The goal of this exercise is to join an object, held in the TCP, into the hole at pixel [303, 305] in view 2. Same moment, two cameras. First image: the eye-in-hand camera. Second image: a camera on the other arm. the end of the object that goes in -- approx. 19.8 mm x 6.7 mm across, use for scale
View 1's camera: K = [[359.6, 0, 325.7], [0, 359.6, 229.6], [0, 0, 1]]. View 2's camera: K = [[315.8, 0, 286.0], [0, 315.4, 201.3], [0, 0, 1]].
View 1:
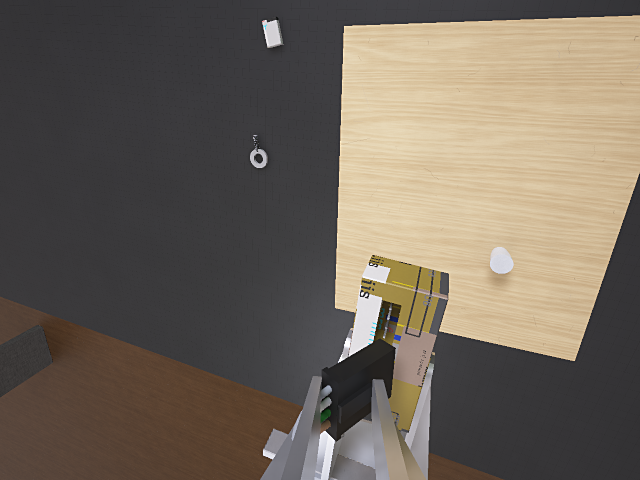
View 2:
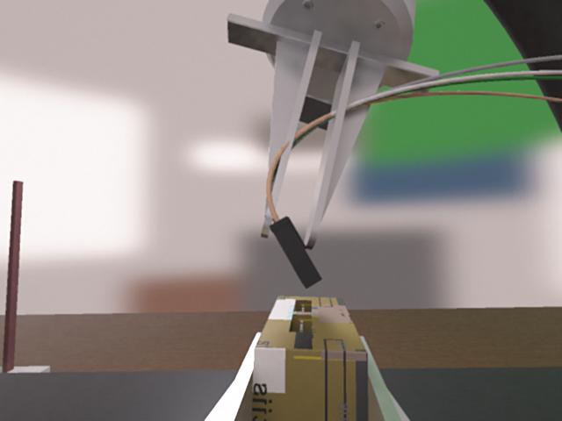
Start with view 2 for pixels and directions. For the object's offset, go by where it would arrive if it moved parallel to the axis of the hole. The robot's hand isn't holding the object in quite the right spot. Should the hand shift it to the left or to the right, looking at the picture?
It should shift it to the left.
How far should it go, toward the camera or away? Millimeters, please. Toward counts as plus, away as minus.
-8 mm
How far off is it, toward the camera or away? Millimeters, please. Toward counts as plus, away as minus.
+8 mm
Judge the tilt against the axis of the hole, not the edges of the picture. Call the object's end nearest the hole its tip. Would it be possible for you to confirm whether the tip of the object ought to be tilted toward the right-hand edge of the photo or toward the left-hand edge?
It ought to be tilted toward the left-hand edge.
